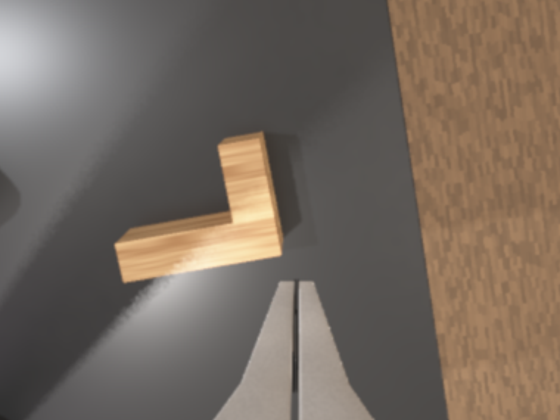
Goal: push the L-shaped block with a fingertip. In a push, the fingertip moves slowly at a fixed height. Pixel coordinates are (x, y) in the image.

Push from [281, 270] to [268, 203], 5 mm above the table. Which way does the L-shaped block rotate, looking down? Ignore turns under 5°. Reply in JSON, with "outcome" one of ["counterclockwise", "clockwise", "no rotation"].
{"outcome": "counterclockwise"}
